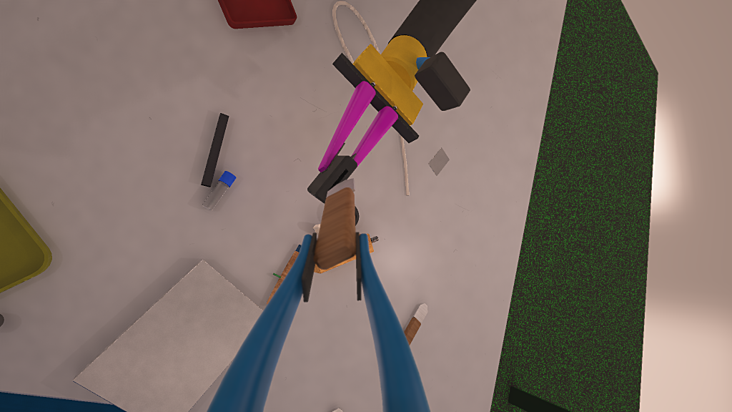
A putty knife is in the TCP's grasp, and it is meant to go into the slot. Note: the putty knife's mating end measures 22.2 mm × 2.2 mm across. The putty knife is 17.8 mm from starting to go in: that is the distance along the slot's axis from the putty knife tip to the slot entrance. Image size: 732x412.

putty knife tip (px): (341, 182)
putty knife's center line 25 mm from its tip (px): (340, 193)
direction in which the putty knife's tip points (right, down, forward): [-0.05, -0.40, 0.92]
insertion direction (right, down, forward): [-0.35, -0.17, 0.92]
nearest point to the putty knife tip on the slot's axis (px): (344, 182)
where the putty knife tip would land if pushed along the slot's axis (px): (335, 181)
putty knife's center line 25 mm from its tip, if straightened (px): (350, 185)
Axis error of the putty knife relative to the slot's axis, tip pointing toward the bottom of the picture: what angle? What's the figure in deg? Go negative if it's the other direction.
-18
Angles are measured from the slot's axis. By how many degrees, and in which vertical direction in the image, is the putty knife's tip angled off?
18° up
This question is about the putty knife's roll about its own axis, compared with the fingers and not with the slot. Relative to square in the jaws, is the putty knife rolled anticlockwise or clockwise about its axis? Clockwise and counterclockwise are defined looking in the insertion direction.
anticlockwise
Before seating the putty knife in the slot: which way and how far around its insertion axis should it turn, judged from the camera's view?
counterclockwise 19°
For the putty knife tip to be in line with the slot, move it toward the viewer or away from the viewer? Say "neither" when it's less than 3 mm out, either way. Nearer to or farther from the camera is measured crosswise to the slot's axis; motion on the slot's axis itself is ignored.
neither
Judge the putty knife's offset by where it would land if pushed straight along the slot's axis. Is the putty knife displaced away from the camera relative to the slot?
No
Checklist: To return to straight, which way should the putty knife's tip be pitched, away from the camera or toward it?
The tip should be pitched 12° toward the camera.
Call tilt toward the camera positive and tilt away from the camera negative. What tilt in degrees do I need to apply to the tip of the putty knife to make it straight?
+12°
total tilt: 21°
